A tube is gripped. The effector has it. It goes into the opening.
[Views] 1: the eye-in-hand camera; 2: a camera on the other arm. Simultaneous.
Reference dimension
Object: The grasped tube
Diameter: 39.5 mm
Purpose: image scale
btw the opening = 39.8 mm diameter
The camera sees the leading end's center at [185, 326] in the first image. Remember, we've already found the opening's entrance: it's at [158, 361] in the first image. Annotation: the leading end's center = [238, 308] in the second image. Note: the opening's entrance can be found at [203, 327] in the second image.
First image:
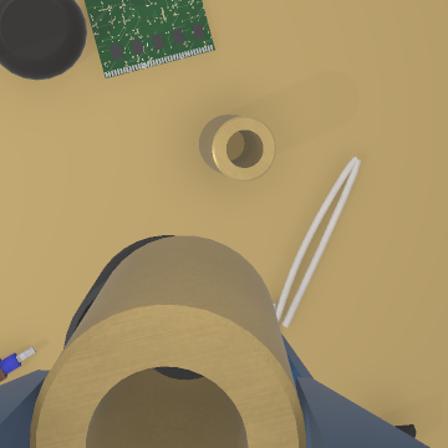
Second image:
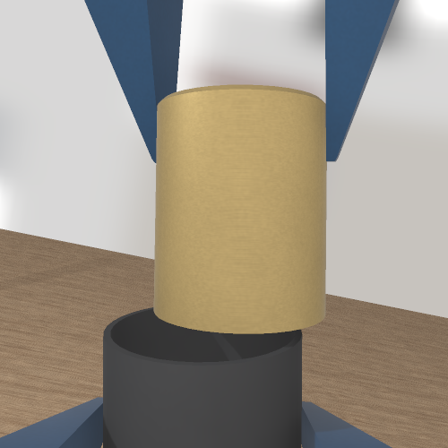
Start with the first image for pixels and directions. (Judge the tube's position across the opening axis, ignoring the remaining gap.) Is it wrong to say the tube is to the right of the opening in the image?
No

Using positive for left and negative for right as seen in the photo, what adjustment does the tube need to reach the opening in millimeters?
+4.3 mm

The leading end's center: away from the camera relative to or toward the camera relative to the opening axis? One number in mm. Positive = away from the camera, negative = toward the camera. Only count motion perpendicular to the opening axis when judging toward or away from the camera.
-9.5

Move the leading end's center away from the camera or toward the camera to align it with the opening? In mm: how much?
away, 9.5 mm

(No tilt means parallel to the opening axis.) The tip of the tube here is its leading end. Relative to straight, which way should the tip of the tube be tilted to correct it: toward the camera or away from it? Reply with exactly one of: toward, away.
toward

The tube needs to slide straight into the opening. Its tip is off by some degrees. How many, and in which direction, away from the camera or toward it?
2 degrees, away from the camera.
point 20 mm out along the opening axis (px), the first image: [148, 407]
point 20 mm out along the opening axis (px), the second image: [203, 236]
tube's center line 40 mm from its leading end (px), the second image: [241, 138]
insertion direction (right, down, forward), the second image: [-0.01, 1.00, 0.01]
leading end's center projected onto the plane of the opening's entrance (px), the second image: [238, 318]
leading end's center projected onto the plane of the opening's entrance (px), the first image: [185, 322]

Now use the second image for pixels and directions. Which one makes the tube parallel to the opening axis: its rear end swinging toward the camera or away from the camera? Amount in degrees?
toward, 1°

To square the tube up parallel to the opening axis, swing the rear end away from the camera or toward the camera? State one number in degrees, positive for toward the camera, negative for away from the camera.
1

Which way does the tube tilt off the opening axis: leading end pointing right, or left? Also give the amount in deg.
0°

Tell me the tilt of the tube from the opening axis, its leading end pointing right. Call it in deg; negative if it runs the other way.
0
